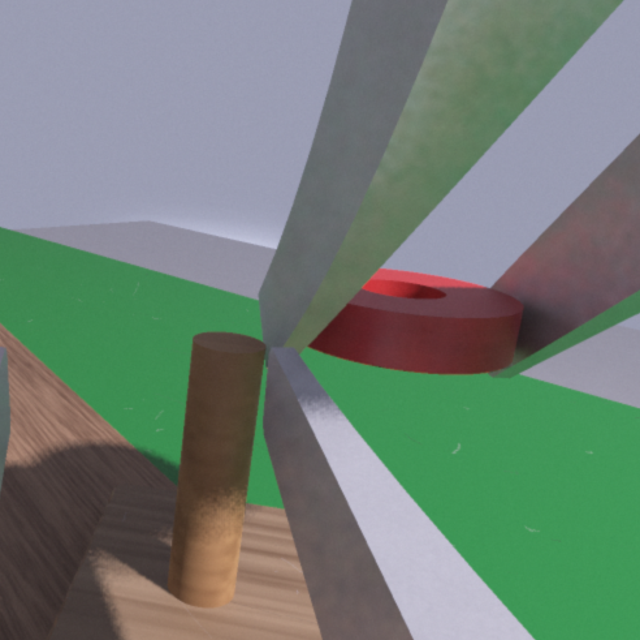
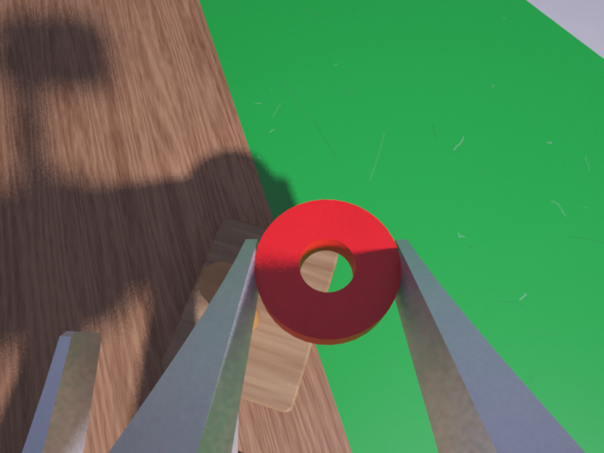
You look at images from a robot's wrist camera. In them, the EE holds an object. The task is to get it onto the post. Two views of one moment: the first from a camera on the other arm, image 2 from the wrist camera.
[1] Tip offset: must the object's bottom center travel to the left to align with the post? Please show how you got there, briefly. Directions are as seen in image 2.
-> Bottom at (326, 275), post at (220, 282)
Gap along the axis ≈ 1.3 mm
Pushed straight on, it lands at (326, 276)
Its miss has a component of 103.6 px to the right
Scale that way ≈ 2.95 px/mm
Offset = 103.6 / 2.95 = 35.1 mm
So: Yes
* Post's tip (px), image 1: (229, 341)
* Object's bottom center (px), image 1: (392, 339)
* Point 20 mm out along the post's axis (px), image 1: (240, 246)
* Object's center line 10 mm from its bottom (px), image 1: (400, 293)
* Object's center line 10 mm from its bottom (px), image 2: (327, 265)
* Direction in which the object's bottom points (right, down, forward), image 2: [0.02, 0.40, 0.92]
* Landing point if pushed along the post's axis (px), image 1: (391, 345)
